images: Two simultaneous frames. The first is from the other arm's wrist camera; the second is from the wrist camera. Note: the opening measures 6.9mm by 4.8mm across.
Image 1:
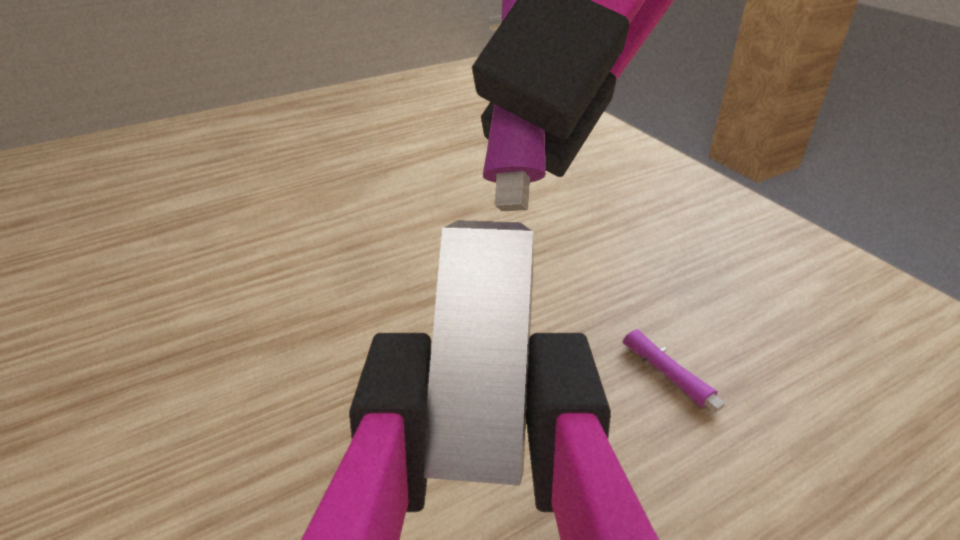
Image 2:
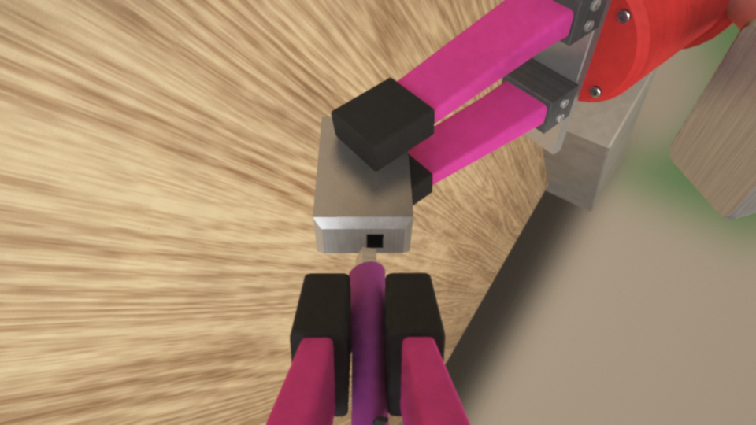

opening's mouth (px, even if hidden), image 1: [493, 234]
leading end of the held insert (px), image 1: [511, 208]
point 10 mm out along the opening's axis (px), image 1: [496, 188]
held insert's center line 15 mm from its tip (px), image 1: [516, 141]
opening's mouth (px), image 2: [374, 241]
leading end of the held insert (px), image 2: [365, 254]
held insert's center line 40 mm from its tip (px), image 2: [369, 400]
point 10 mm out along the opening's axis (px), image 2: [375, 270]
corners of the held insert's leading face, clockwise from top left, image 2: [362, 246], [376, 249], [369, 261], [355, 259]
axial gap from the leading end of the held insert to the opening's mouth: 6.8 mm
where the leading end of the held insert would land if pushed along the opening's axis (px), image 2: [365, 234]
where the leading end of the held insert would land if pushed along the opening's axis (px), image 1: [509, 239]

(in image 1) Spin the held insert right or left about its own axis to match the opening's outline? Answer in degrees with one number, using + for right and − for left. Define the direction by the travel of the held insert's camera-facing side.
18

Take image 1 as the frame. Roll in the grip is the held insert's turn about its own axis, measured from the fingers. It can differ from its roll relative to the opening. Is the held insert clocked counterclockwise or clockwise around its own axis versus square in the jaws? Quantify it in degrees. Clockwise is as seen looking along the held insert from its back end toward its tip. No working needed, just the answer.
clockwise, 18 degrees

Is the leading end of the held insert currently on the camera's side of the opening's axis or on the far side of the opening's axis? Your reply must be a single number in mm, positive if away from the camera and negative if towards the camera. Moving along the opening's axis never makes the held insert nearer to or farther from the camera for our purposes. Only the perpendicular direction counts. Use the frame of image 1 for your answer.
2.4

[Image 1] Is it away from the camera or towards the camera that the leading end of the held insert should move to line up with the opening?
towards

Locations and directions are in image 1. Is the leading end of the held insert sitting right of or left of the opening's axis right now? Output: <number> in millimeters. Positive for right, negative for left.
3.4

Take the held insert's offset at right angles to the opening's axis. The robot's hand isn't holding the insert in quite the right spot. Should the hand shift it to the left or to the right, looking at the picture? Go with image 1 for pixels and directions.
It should shift it to the left.
